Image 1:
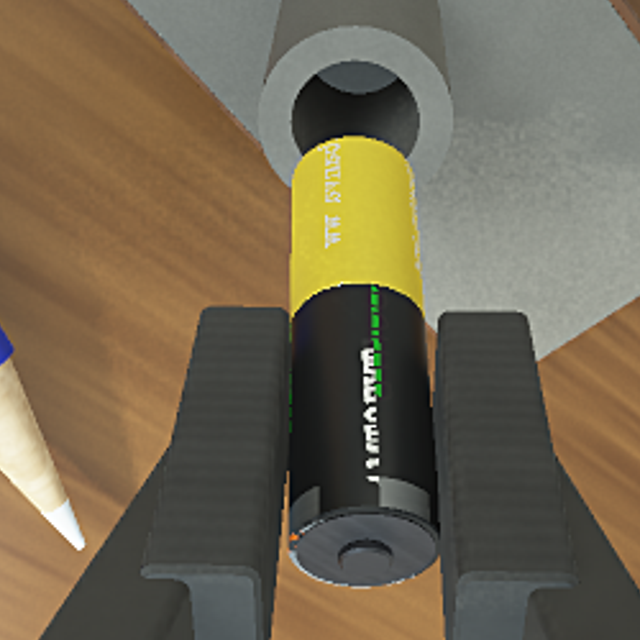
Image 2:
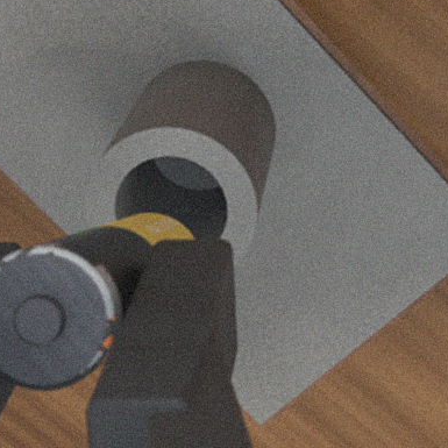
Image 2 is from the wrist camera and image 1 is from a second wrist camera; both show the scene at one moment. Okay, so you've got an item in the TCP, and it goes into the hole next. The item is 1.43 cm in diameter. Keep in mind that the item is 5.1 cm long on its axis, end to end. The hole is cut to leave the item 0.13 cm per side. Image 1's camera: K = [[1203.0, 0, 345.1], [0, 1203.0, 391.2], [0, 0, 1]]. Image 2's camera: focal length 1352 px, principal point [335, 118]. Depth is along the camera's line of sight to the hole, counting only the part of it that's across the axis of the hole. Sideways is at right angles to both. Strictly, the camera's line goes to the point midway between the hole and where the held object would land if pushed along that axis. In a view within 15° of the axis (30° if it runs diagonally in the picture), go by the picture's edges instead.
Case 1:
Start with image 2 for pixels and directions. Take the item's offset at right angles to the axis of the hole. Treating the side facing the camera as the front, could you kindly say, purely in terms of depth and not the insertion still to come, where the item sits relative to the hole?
Behind it

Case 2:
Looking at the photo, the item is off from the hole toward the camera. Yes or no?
No

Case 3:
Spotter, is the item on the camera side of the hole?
No

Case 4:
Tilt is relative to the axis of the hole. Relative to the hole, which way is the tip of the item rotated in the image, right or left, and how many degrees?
Right, 9 degrees

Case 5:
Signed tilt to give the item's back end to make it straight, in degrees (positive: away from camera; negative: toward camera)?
+14°

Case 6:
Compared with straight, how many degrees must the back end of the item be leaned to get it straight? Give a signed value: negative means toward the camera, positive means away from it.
+14°

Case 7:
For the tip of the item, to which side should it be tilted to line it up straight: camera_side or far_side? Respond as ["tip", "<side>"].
["tip", "camera_side"]
